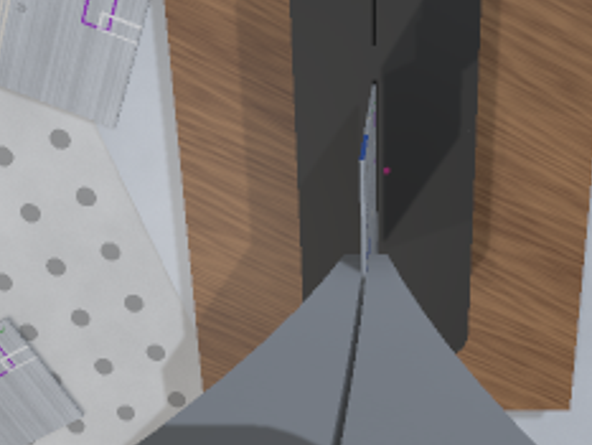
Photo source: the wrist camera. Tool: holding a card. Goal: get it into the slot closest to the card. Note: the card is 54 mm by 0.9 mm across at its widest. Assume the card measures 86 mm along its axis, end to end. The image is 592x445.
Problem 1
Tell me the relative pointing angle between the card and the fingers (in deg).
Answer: 3 deg
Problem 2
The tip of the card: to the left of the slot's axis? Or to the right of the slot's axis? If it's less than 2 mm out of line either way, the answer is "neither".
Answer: neither
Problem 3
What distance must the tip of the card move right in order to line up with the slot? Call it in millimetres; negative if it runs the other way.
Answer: -0.1
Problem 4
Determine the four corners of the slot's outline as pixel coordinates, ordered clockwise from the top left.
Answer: (372, 83), (376, 83), (377, 250), (373, 250)
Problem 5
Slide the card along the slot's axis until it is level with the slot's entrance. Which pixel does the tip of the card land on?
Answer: (375, 169)
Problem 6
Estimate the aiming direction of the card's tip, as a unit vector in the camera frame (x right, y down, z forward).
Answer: [0.00, -0.35, 0.94]
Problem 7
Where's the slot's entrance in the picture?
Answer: (375, 170)
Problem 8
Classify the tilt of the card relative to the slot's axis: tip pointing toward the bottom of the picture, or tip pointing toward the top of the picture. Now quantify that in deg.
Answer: 0 deg
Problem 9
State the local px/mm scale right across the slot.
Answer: 3.3
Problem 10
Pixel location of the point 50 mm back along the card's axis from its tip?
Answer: (369, 235)
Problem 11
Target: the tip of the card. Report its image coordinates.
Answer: (374, 177)
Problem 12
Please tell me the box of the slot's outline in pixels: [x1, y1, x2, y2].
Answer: [372, 83, 377, 250]
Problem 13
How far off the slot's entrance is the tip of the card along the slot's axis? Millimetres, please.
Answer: Can't tell exactly from nearly end-on: about 0 to 18 mm. A look from the side would settle it.
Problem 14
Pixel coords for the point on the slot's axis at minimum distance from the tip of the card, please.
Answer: (374, 178)
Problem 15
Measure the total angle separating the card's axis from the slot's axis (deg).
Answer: 0 deg
